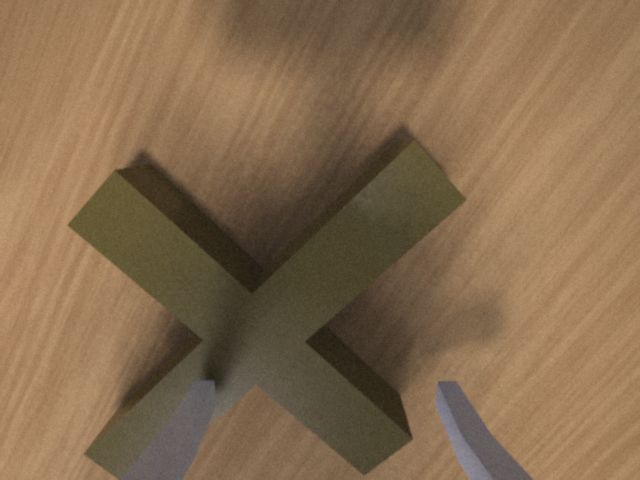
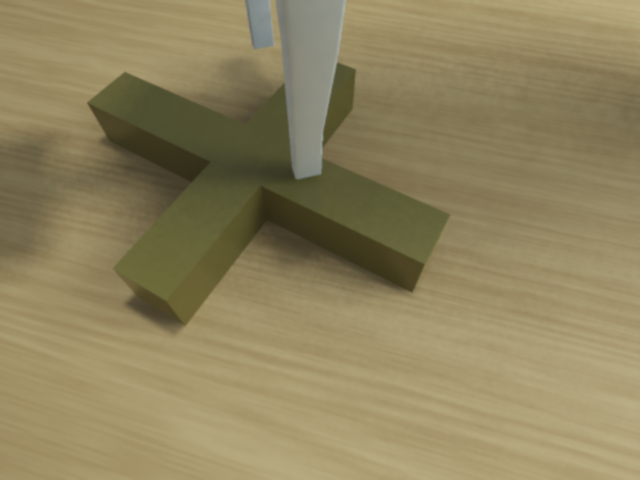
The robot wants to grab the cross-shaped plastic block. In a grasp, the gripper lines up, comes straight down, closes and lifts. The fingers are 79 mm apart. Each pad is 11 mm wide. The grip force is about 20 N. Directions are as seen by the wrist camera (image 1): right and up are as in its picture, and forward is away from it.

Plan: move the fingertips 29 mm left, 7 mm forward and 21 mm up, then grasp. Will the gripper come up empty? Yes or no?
No
